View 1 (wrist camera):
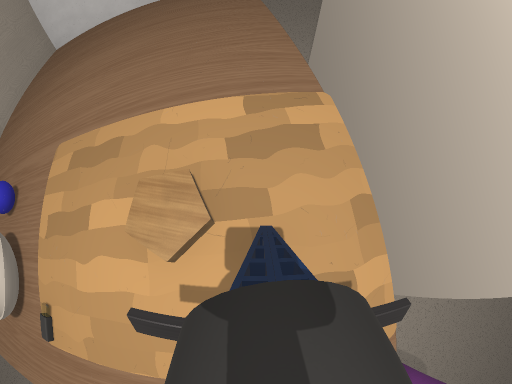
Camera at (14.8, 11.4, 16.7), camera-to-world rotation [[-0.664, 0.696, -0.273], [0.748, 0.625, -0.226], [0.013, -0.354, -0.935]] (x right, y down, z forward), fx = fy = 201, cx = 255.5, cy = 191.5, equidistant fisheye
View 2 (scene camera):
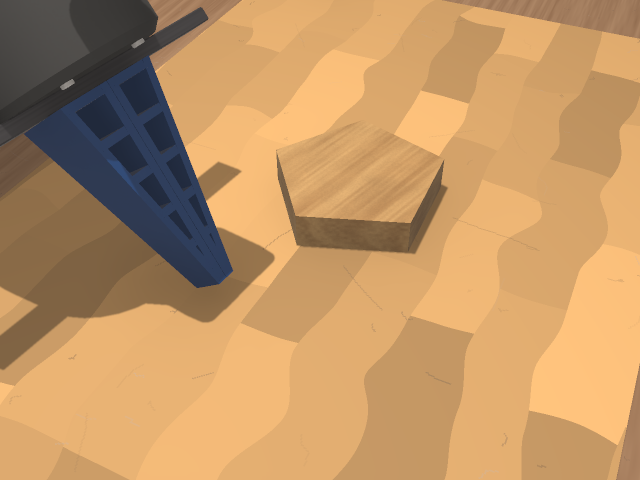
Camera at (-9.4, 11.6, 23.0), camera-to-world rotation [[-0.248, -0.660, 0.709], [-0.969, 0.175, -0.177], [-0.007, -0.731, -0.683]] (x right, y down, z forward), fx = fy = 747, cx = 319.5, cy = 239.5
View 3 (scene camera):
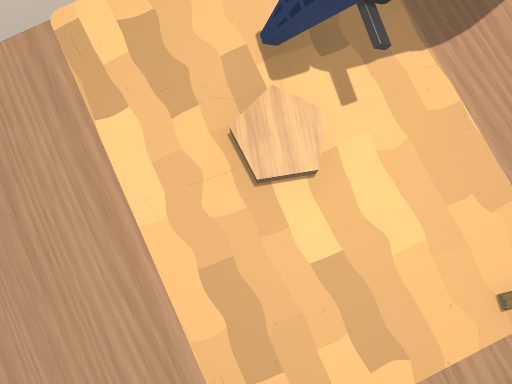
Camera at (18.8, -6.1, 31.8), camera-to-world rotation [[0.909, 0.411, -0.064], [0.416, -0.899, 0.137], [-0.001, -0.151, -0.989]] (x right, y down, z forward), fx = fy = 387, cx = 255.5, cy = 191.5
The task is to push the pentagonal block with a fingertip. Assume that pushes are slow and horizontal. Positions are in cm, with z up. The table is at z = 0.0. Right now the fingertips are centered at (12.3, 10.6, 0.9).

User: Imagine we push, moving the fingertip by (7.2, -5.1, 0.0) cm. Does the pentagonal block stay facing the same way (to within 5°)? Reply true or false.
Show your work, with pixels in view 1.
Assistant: The push goes from (265, 234) to (161, 255).
In view 1, it goes mostly left.
The center of mass is at (167, 213).
The push's line passes below the center of mass.
Pushing left, below the center of mass, turns it clockwise.
Answer: false

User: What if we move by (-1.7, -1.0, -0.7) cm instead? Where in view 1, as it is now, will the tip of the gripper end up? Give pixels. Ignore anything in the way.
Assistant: (270, 213)

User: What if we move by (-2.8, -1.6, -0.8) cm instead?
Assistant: (272, 199)

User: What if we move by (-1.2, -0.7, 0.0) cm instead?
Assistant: (269, 218)

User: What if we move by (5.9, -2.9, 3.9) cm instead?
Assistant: (171, 262)
